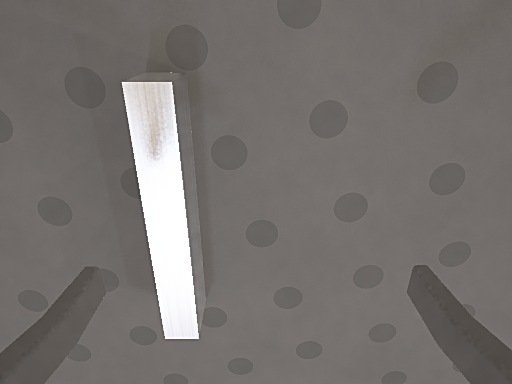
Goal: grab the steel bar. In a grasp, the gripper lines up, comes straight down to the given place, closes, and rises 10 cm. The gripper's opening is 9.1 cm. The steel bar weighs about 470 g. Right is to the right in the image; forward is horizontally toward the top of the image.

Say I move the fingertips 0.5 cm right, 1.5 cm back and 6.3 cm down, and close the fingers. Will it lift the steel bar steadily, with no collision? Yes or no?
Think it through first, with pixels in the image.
Open fingertips: [172, 216] and [359, 216]
Their height above the table: 0.8 cm
Way in: a finger hits the steel bar at [151, 229].
Answer: No
